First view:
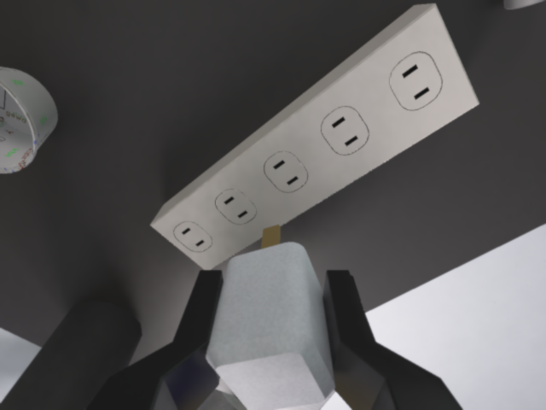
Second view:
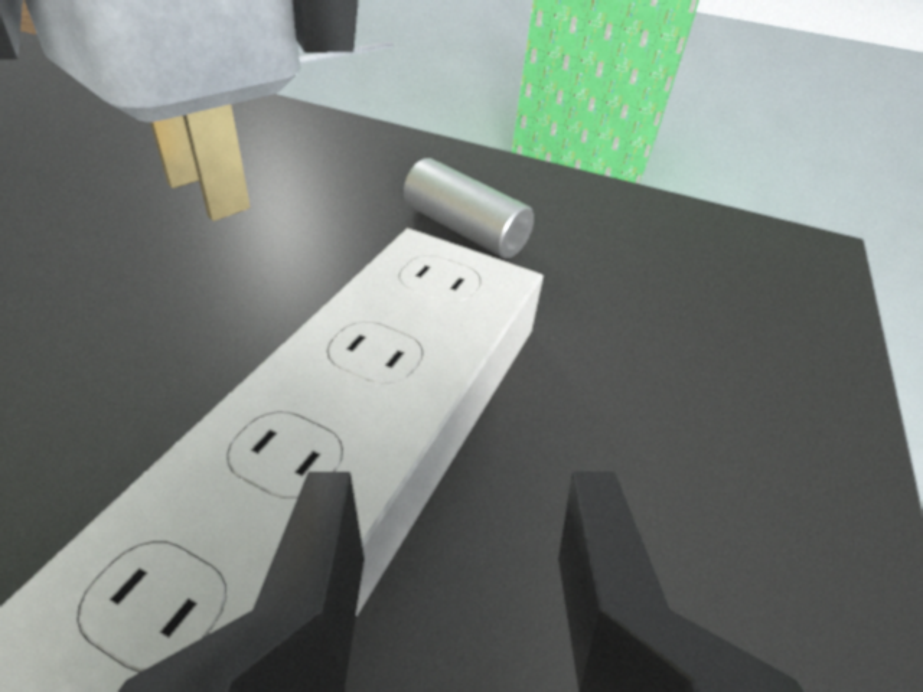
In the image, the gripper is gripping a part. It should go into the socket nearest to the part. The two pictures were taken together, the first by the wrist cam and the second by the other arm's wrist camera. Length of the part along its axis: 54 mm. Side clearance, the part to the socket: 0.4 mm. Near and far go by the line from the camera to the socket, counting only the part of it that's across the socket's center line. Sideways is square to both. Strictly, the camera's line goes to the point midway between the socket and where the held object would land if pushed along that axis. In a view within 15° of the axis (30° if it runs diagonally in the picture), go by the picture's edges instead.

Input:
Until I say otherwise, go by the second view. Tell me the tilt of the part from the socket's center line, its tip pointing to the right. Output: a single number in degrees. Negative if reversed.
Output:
-1

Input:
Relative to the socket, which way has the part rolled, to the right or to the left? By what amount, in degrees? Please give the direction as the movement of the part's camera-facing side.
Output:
Left, 18 deg

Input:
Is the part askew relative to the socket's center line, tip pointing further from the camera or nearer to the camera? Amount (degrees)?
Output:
Nearer, 1 deg

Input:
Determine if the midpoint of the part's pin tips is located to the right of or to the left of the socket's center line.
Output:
Left

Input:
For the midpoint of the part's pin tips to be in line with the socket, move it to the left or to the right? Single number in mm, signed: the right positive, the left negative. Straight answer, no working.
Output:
2.5

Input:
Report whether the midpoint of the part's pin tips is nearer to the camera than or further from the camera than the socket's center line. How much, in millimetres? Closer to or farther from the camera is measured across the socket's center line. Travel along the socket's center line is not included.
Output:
Further, 3.5 mm

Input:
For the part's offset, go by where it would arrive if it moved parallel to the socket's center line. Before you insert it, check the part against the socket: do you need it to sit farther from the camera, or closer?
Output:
Closer

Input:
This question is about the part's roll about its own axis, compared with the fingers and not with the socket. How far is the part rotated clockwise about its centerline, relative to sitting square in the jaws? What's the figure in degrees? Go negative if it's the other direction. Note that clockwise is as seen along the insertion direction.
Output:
-21
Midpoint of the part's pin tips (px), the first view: (277, 240)
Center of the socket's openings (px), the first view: (285, 172)
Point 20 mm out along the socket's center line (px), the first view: (285, 189)
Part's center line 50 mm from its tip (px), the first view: (272, 369)
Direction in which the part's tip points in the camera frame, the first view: [0.03, -0.52, 0.85]
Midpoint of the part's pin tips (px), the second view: (208, 197)
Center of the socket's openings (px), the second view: (285, 452)
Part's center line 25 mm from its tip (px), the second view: (167, 24)
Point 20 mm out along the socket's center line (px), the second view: (272, 396)
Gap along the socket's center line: 65.8 mm
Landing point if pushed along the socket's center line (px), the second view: (272, 443)
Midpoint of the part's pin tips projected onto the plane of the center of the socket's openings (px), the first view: (281, 167)
